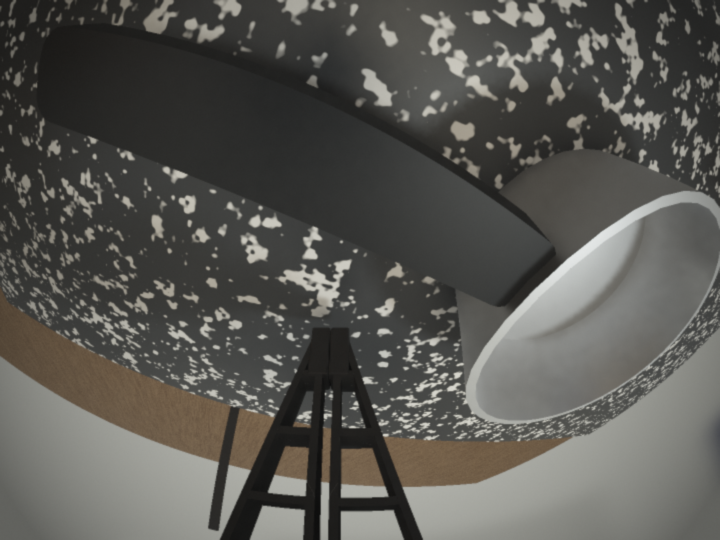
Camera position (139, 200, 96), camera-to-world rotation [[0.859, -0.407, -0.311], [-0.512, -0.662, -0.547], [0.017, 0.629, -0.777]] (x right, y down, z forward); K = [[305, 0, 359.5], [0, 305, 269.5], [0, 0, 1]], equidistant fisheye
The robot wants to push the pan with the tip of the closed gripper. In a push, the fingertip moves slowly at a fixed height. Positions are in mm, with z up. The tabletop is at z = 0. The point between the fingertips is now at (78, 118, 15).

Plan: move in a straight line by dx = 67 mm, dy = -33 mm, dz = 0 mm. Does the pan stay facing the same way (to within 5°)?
No

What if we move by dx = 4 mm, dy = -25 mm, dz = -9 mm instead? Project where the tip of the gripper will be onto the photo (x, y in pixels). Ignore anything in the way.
(367, 346)

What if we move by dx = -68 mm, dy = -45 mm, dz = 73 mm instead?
(272, 521)

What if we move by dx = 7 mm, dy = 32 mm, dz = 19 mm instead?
(291, 322)

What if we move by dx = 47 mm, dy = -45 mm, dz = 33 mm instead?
(482, 412)

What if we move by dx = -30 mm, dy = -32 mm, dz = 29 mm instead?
(317, 435)

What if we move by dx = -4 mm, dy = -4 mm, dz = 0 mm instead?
(329, 345)
